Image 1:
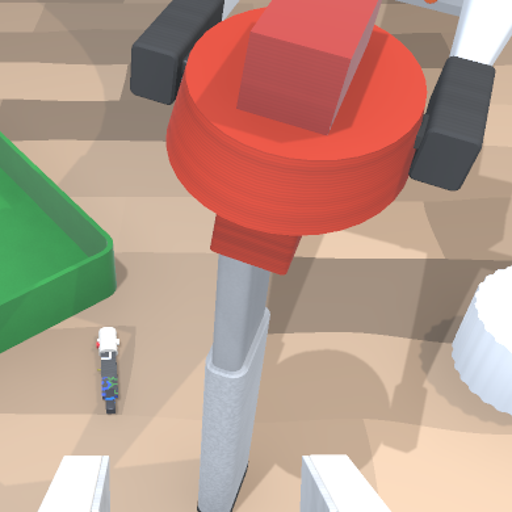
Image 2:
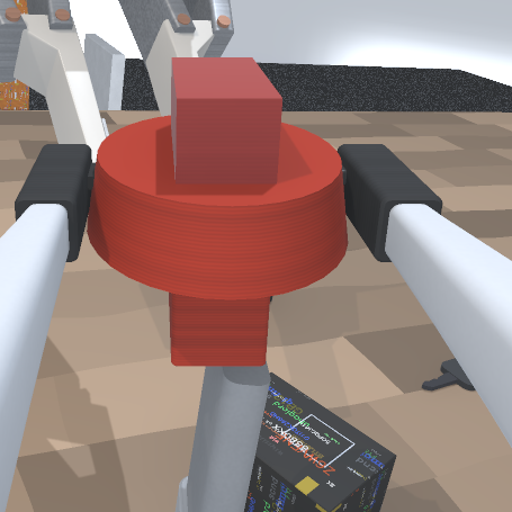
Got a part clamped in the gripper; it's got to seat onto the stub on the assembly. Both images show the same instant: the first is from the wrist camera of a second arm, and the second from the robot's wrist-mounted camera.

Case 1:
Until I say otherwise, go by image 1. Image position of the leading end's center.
(269, 213)

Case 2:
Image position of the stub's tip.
(253, 200)

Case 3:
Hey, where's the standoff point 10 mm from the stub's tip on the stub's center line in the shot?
(257, 163)

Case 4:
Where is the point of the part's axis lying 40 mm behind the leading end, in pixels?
(315, 42)

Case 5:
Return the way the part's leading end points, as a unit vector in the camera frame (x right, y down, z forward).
[-0.07, 0.63, 0.77]

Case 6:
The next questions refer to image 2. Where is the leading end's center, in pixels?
(211, 315)

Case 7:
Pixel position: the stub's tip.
(240, 341)

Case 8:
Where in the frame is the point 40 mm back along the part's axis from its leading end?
(218, 118)

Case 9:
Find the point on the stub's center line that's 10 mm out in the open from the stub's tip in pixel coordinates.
(248, 296)

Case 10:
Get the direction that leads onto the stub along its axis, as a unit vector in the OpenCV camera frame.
[-0.10, 0.92, 0.37]

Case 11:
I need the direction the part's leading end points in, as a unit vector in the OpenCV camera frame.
[0.00, 0.93, 0.36]

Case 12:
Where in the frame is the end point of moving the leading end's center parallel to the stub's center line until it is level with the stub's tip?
(210, 323)

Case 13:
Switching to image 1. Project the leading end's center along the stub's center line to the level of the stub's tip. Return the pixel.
(269, 220)

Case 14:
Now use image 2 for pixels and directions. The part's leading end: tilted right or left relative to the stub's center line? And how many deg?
Right, 6 deg

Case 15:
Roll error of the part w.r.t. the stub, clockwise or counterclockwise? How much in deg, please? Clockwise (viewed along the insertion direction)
0 deg

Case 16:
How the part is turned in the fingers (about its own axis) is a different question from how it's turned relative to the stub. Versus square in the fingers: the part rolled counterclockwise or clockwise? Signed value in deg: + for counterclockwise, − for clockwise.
0

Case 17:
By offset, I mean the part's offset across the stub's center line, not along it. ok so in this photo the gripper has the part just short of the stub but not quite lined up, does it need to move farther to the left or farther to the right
farther to the right

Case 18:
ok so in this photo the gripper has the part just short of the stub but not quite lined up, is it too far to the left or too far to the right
too far to the left

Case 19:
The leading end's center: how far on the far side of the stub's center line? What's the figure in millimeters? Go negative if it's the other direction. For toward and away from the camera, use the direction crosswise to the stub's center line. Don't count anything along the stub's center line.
4.4

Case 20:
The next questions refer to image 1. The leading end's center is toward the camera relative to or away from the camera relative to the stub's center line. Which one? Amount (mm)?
Toward, 6.6 mm

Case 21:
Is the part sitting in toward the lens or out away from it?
in

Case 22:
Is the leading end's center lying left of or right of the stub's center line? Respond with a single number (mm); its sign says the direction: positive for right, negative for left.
4.1

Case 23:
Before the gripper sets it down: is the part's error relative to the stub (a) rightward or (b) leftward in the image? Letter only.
a
